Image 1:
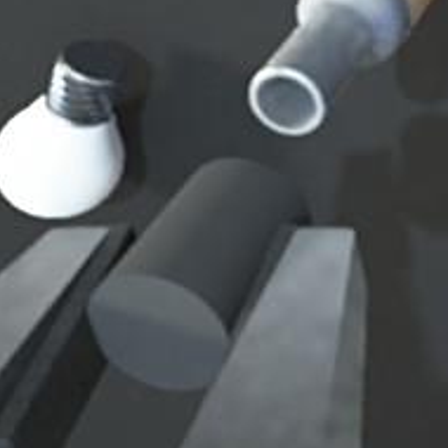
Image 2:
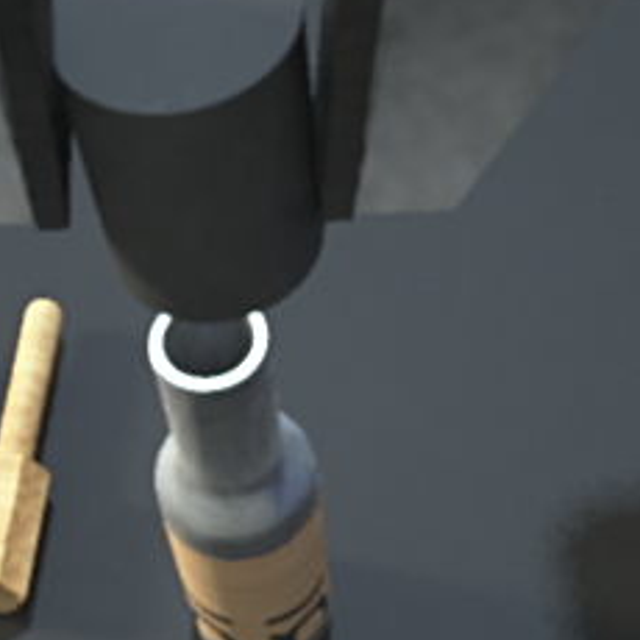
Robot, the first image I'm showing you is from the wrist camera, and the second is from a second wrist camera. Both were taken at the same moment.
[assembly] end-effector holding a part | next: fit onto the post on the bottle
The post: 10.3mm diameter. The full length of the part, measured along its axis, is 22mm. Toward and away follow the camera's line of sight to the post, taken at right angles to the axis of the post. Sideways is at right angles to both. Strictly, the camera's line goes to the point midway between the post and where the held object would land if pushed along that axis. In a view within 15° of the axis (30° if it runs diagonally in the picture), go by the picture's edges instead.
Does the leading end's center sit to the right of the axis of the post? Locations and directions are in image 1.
Yes

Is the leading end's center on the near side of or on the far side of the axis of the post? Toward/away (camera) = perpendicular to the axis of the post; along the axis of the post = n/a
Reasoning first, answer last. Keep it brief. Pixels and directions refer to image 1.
Image 1: leading end at x=250, y=211, post at x=286, y=102
Image 2: leading end at x=217, y=236, post at x=208, y=339
Let g be the gap along the axis, d the offset away from image 1's camera, and s the offset to the right in image 1
s ≈ 4.5 mm
In image 1 it looks 13.0 mm out along the axis: 0.64 g + 0.77 d - 0.02 s = 13.0
In image 2 it looks 7.3 mm out along the axis: 0.56 g - 0.57 d - 0.6 s = 7.3
Solving: g = 19.0 mm, d = 1.2 mm
=> Far side

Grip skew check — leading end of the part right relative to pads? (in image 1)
Yes

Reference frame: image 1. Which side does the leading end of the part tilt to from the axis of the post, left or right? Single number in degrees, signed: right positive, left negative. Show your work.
Leading end at x=250, y=211
20 mm back along its center line: x=168, y=320
If it were straight, that would be at x=171, y=321
The difference has a component of 2.7 px left
At about 9.45 px/mm, that's 2.7 / 9.45 = 0.3 mm
Its tail end leans asin(0.3 / 20) = 1° that way, so its leading end points right
=> 1
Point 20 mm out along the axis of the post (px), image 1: x=219, y=189
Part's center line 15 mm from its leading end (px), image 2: x=189, y=95
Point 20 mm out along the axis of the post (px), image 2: x=178, y=191
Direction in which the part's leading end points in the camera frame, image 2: [0.16, 0.48, 0.86]
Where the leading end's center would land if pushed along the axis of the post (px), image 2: x=241, y=373
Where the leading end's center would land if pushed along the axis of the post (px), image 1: x=310, y=127
